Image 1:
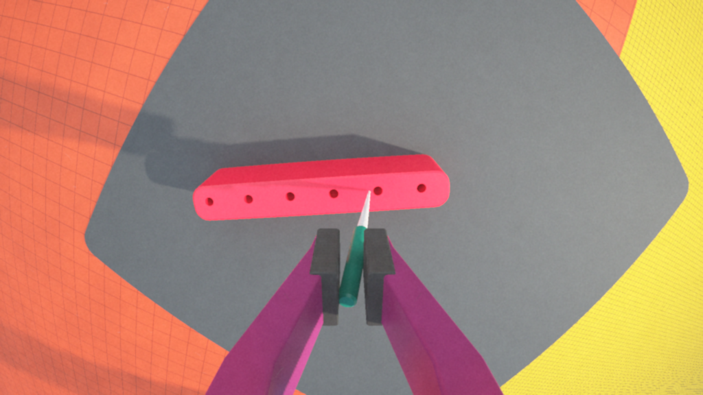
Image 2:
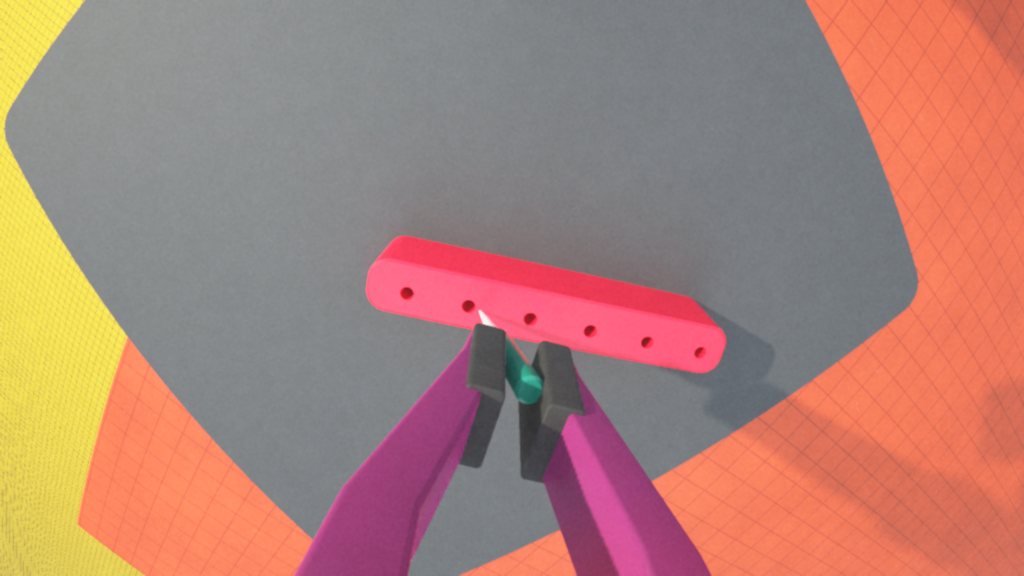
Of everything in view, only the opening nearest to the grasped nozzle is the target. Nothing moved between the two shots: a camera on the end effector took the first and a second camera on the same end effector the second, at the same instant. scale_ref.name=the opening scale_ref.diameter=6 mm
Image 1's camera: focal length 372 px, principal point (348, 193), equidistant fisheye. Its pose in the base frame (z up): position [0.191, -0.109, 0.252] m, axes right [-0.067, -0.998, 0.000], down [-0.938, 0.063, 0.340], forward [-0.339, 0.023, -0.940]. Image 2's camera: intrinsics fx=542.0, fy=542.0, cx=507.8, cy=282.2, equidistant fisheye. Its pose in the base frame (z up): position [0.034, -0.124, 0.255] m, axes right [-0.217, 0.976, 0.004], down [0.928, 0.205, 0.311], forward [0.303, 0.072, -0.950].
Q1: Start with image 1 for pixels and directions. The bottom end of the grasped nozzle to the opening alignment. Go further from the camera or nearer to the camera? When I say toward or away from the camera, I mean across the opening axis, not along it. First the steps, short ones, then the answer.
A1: Image 1: leading end at (369, 191), opening at (377, 191)
Image 2: leading end at (480, 311), opening at (468, 306)
Let g be the gap along the axis, d the offset away from image 1's camera, and s the offset to the right in image 1
s ≈ -5.1 mm
In image 1 it looks -0.7 mm out along the axis: 0.34 g + 0.94 d + 0.03 s = -0.7
In image 2 it looks 1.1 mm out along the axis: 0.36 g - 0.93 d + 0.1 s = 1.1
Solving: g = 1.5 mm, d = -1.1 mm
Final answer: Further

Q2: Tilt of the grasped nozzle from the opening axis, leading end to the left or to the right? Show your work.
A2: Leading end at (369, 191)
50 mm back along its center line: (359, 242)
If it were straight, that would be at (374, 227)
The difference has a component of 18.6 px to the left
At about 2.09 px/mm, that's 18.6 / 2.09 = 8.9 mm
Its rear end leans asin(8.9 / 50) = 10° that way, so its leading end points to the right
Final answer: Right

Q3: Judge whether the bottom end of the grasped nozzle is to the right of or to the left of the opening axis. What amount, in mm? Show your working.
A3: Leading end at (369, 191), opening at (377, 191)
Gap along the axis ≈ 1.5 mm
Pushed straight in, it lands at (369, 190)
Its miss has a component of 8.5 px to the left
Scale that way ≈ 1.66 px/mm
Offset = 8.5 / 1.66 = 5.1 mm
Final answer: 5.1 mm left

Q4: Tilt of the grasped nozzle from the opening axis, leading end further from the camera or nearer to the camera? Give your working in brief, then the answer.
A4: Leading end at (369, 191)
50 mm back along its center line: (359, 242)
If it were straight, that would be at (374, 227)
The difference has a component of 13.5 px further from the camera
At about 1.87 px/mm, that's 13.5 / 1.87 = 7.2 mm
Its rear end leans asin(7.2 / 50) = 8° that way, so its leading end points nearer to the camera
Final answer: Nearer
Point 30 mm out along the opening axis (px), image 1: (382, 209)
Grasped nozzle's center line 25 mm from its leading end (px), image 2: (490, 326)
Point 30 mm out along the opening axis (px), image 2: (463, 335)
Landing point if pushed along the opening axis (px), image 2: (480, 310)

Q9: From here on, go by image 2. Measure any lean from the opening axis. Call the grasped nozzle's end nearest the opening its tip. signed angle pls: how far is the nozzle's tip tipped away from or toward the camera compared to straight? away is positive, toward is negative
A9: +9°

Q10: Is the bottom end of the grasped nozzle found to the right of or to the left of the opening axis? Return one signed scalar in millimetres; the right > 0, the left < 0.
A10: 5.2

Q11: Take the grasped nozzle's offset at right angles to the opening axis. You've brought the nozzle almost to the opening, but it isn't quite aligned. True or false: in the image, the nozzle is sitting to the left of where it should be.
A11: False
